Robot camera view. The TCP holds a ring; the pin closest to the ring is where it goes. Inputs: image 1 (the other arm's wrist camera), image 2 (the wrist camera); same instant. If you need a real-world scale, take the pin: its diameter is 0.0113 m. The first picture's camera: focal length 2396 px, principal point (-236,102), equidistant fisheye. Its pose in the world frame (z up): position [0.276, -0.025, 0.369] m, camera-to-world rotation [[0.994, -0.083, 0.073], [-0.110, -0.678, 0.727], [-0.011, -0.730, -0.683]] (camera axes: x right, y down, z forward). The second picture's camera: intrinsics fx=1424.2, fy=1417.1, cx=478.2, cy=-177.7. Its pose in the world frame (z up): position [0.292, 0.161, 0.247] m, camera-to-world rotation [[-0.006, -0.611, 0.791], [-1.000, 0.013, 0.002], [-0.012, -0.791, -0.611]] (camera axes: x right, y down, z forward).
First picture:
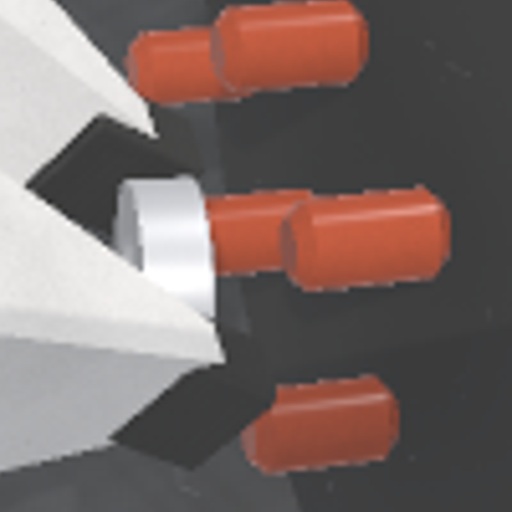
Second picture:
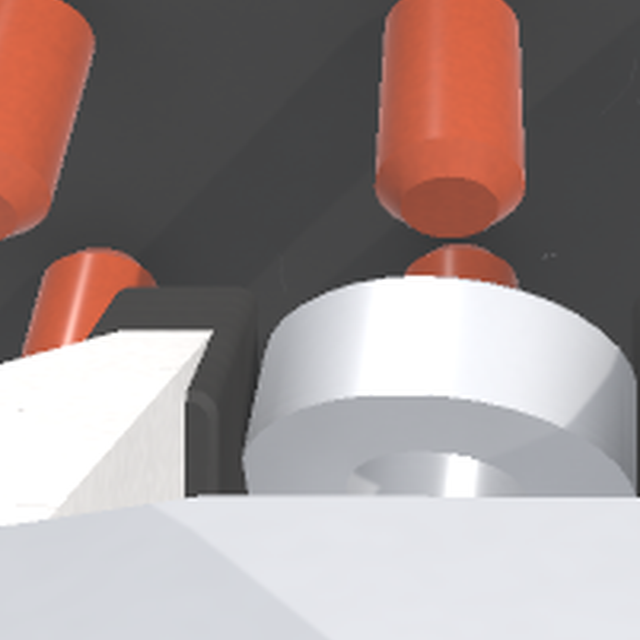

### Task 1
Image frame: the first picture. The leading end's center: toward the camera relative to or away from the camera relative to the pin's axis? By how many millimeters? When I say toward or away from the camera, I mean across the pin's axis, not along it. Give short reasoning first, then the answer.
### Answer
The first picture: leading end at (196,284), pin at (287,247)
The second picture: leading end at (450,380), pin at (449,207)
Let g be the gap along the axis, d the offset away from the first picture's camera, and s the offset downward in the first picture
s ≈ 3.3 mm
In the first picture it looks 11.6 mm out along the axis: 0.96 g + 0.28 d = 11.6
In the second picture it looks 0.2 mm across the axis (right is positive): -0.64 d + 0.77 s = 0.2
Solving: g = 11.0 mm, d = 3.7 mm
Answer: 3.7 mm away
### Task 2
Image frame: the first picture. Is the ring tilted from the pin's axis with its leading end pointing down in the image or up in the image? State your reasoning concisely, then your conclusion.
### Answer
Leading end at (196,284)
10 mm back along its center line: (116,288)
If it were straight, that would be at (117,292)
The difference has a component of 4.1 px up in the image
At about 8.22 px/mm, that's 4.1 / 8.22 = 0.5 mm
Its tail end leans asin(0.5 / 10) = 3° that way, so its leading end points down in the image
Answer: Down
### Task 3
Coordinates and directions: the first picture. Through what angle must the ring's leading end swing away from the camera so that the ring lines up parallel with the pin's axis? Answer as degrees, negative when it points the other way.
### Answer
5
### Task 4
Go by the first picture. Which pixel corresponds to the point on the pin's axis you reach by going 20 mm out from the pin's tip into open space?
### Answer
(129,263)
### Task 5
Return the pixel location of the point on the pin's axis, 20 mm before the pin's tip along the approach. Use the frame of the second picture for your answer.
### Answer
(446,468)
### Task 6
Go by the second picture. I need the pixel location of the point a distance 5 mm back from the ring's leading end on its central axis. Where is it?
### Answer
(442,449)
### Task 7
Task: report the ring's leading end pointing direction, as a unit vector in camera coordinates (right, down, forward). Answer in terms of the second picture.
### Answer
[0.09, -0.63, 0.77]
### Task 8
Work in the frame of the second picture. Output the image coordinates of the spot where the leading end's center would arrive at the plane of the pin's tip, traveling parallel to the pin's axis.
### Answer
(451,248)
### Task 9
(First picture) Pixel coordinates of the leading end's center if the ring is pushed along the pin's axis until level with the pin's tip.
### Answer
(282,275)
